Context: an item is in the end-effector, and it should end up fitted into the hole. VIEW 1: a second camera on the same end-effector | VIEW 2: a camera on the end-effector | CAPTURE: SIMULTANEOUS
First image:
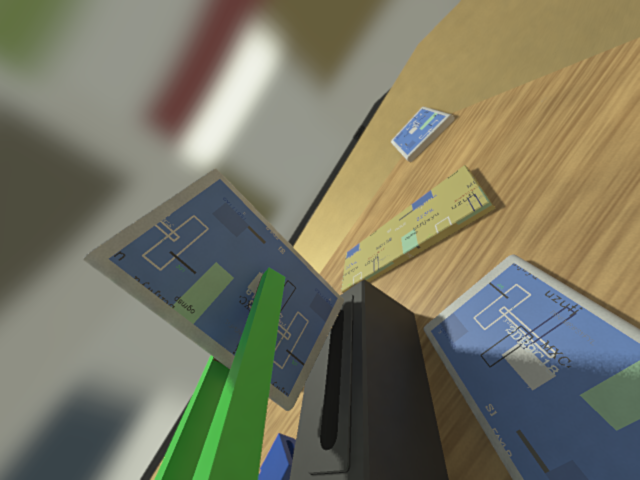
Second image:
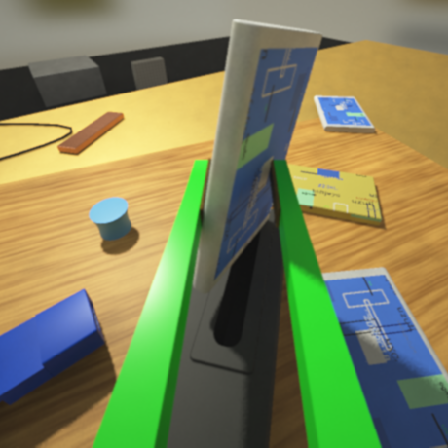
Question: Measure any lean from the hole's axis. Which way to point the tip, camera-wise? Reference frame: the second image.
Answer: Away from the camera.
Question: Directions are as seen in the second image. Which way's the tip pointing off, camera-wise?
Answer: Toward the camera.
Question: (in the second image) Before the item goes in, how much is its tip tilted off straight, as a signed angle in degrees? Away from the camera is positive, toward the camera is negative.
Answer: -5.8°
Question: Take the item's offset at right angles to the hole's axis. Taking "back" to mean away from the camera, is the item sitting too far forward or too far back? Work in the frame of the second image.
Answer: too far back
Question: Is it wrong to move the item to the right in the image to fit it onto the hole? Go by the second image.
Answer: No
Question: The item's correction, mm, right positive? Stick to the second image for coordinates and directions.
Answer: 2.0 mm
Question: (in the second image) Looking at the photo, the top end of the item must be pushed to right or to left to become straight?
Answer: left
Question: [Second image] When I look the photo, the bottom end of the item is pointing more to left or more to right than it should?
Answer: left
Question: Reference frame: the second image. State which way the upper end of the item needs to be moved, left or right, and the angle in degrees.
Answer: Left, 10.7 degrees
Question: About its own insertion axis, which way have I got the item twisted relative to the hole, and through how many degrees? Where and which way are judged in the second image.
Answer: Clockwise, through 18.9 degrees.
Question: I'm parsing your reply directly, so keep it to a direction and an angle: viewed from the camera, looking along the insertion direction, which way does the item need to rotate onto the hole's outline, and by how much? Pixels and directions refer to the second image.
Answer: counterclockwise 18.9°
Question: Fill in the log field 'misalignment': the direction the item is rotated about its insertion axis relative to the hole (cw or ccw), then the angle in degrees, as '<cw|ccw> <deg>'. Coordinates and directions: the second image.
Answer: cw 18.9
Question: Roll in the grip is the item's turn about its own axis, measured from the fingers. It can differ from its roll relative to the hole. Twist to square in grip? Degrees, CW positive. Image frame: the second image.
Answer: -29.6°
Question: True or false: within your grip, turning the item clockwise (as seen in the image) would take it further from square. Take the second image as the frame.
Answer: True
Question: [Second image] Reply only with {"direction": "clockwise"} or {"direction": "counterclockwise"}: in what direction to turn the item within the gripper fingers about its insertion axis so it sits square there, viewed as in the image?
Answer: {"direction": "counterclockwise"}
